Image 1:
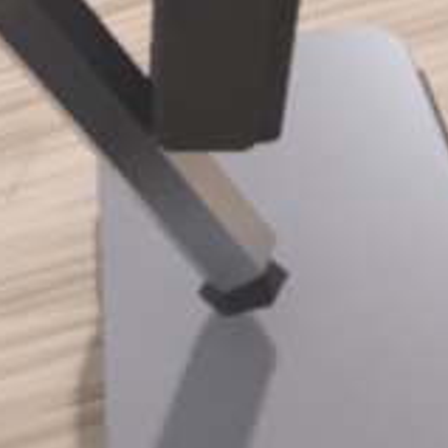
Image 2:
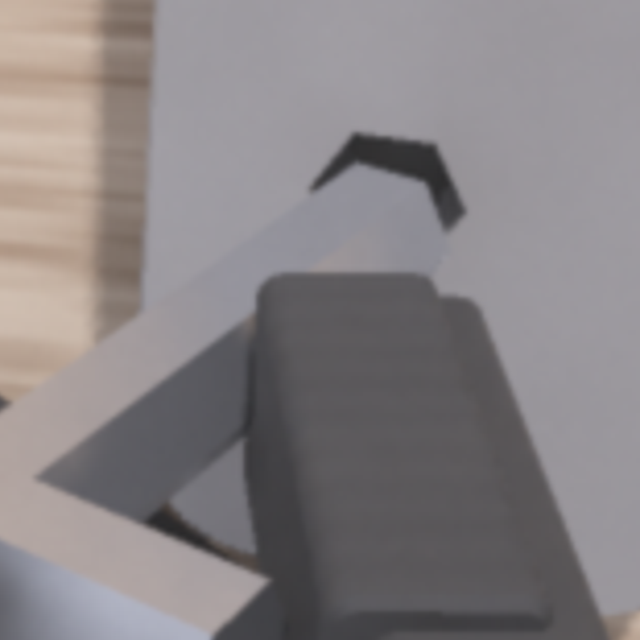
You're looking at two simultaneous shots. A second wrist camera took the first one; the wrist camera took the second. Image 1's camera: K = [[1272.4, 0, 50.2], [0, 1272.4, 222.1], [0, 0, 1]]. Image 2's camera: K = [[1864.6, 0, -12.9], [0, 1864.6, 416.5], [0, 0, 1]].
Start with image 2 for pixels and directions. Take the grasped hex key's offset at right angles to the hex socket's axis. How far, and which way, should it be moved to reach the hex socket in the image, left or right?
0.7 mm left
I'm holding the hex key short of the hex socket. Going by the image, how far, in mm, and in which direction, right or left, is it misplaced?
0.7 mm, right
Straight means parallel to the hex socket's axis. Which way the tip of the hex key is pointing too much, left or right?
It points too much to the right.
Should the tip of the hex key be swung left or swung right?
It should be swung left.
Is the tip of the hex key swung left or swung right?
It's swung right.
